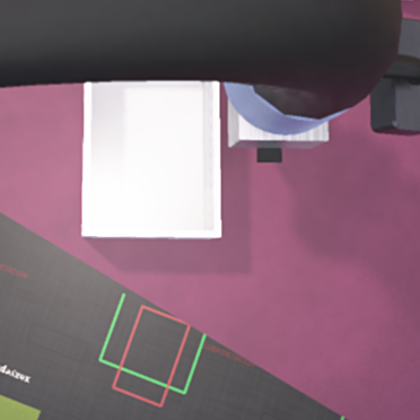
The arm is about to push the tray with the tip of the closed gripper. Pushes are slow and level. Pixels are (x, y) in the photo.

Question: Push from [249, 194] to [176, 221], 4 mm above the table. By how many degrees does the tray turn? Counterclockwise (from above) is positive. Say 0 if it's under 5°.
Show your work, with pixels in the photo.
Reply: In the photo, it goes mostly left.
The center of mass is at [147, 142].
The push's line passes below the center of mass.
Pushing left, below the center of mass, turns it clockwise.
Answer: -22
